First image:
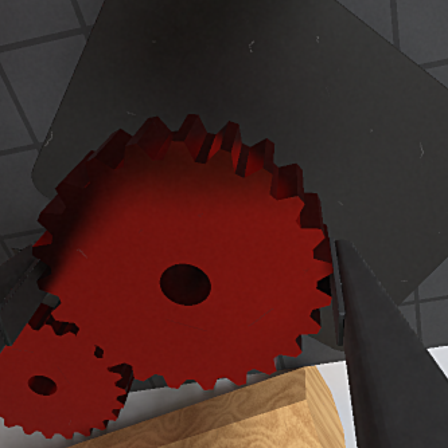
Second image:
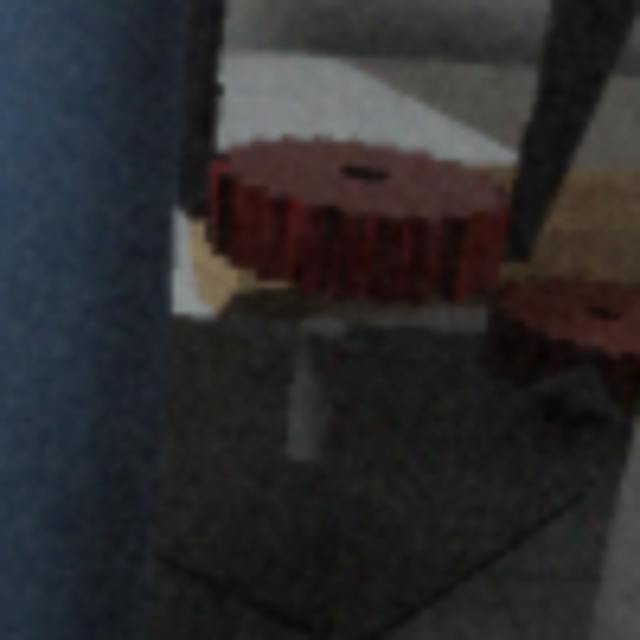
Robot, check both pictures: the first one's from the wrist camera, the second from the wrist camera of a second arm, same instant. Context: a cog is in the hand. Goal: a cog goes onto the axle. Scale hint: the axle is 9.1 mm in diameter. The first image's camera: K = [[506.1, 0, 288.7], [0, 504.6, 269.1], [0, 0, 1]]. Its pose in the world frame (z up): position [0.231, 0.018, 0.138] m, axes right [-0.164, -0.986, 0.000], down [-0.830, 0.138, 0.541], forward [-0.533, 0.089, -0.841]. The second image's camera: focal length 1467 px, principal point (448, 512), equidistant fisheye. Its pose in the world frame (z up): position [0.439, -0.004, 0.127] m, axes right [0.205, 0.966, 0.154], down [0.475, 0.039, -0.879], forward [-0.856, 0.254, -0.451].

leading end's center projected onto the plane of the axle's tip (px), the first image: (207, 213)
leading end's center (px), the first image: (197, 244)
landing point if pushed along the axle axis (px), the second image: (342, 327)
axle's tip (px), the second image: (324, 325)

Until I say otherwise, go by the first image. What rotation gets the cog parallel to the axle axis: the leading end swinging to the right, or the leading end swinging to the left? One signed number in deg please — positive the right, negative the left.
0.0
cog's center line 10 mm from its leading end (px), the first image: (190, 269)
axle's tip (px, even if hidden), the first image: (222, 212)
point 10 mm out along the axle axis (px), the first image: (216, 232)
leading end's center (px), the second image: (352, 252)

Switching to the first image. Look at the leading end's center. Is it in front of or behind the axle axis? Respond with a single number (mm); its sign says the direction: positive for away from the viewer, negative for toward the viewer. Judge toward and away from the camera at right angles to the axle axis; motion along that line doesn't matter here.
+1.4

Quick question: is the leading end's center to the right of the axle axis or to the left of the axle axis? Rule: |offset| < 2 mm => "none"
left

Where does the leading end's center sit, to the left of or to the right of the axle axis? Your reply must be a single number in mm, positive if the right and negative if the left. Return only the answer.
-3.2
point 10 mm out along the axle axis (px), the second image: (330, 276)

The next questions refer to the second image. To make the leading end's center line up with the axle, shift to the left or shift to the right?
left

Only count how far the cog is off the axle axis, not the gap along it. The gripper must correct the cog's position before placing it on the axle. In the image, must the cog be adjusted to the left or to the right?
To the left
